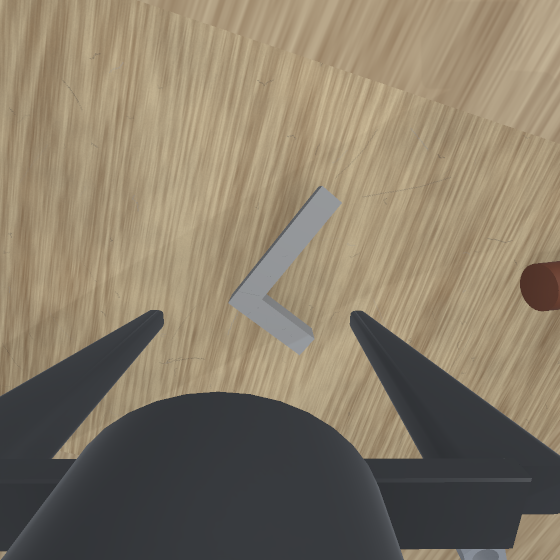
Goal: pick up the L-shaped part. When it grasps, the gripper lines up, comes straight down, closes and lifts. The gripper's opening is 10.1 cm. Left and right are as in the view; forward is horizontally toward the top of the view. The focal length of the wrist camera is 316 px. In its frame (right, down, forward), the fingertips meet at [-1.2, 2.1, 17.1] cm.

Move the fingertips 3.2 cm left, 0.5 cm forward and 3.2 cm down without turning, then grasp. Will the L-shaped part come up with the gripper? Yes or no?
Yes

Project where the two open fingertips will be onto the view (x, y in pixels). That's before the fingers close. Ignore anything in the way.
[130, 291] and [289, 292]

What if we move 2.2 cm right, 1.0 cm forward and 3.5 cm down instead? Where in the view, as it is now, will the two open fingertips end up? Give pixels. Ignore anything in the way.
[215, 282] and [372, 283]
